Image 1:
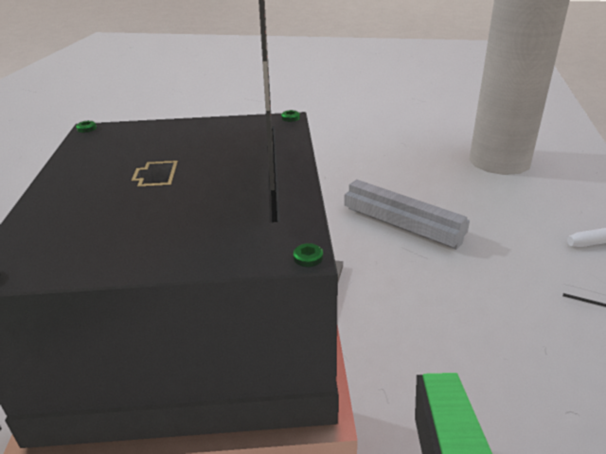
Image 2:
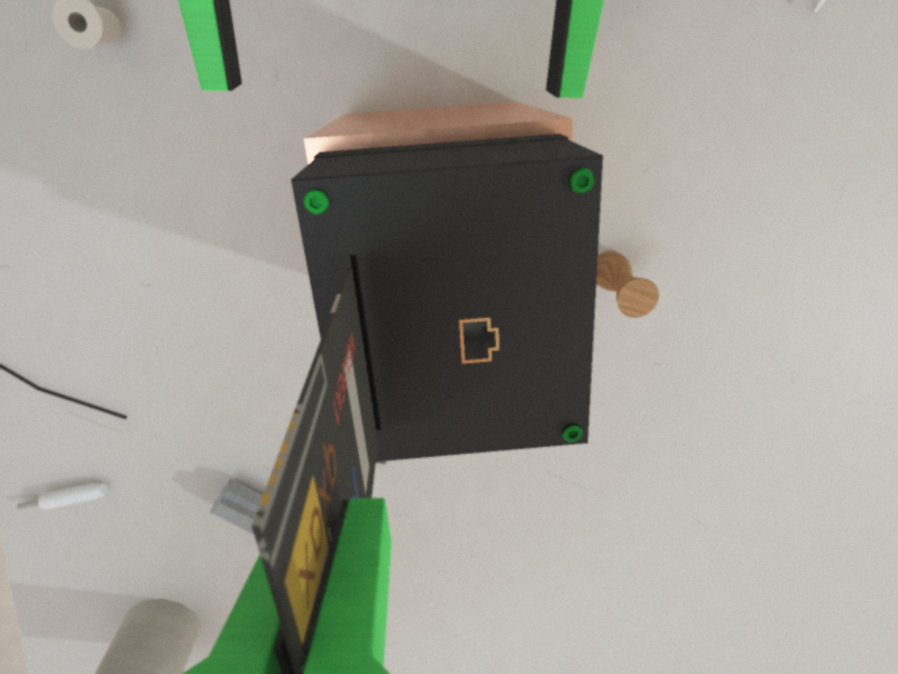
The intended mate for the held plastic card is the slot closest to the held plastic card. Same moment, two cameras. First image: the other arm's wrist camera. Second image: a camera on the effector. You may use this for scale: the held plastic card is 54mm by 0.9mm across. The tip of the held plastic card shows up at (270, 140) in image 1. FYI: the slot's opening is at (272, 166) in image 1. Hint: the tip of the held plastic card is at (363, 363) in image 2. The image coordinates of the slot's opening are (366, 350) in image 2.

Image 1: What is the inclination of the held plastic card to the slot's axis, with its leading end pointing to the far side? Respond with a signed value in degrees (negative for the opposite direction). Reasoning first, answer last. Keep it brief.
Leading end at (270, 140)
30 mm back along its center line: (263, 20)
If it were straight, that would be at (262, 20)
The difference has a component of 0.0 px to the far side
At about 0.98 px/mm, that's 0.0 / 0.98 = 0.0 mm
Its rear end leans asin(0.0 / 30) = 0° that way
Answer: 0
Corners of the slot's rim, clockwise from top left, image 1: (268, 128), (273, 128), (277, 218), (271, 219)
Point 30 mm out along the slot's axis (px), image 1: (264, 55)
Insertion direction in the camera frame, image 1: [0.03, 0.83, 0.56]
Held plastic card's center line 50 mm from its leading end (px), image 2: (339, 492)
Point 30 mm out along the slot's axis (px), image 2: (355, 409)
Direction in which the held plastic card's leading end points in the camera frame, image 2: [-0.05, -0.43, 0.90]
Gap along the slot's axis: 7.9 mm
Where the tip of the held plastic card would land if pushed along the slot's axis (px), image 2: (366, 350)
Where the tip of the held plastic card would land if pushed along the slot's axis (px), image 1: (272, 166)
